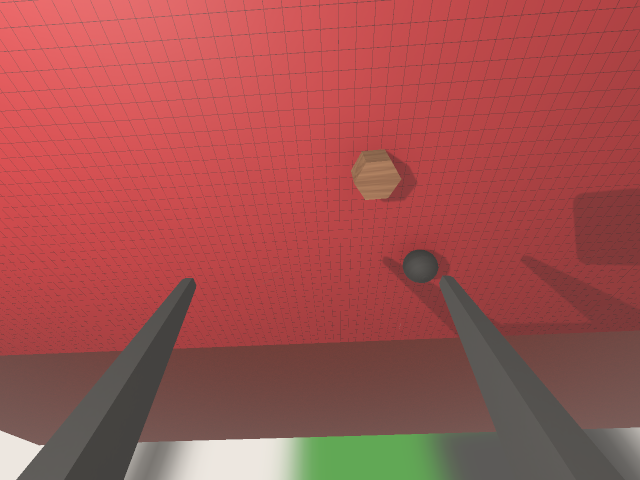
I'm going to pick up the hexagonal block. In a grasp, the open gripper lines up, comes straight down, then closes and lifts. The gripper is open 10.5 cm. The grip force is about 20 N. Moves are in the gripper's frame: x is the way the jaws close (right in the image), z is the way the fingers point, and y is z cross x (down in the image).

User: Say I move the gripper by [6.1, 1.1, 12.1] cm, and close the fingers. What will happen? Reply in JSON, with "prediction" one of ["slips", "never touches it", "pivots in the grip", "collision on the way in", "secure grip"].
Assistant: {"prediction": "secure grip"}

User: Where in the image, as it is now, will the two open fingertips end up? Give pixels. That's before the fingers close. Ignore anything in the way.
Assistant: [327, 178] and [455, 177]

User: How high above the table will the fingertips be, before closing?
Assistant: 1.0 cm

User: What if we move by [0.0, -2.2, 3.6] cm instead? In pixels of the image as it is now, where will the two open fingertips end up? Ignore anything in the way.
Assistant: [208, 193] and [426, 192]

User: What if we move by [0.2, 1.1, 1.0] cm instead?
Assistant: [212, 281] and [430, 279]
